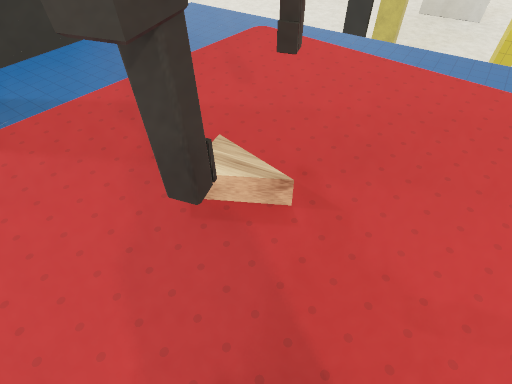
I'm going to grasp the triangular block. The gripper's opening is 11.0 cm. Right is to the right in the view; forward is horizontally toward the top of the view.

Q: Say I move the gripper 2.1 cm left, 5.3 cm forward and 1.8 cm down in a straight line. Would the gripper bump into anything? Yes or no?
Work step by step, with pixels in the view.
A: Path of the gripper's tip: (254, 99) to (223, 82)
Height above the table: 6.1 cm to 4.3 cm
Nothing is in the way.
Answer: No
